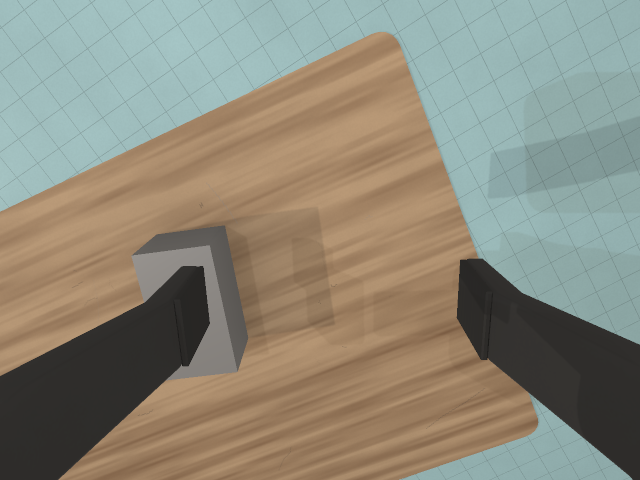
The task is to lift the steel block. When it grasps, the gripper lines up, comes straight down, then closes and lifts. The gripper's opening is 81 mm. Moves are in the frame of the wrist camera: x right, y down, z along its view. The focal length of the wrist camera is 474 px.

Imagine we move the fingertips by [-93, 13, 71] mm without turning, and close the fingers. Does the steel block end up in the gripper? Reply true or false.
false
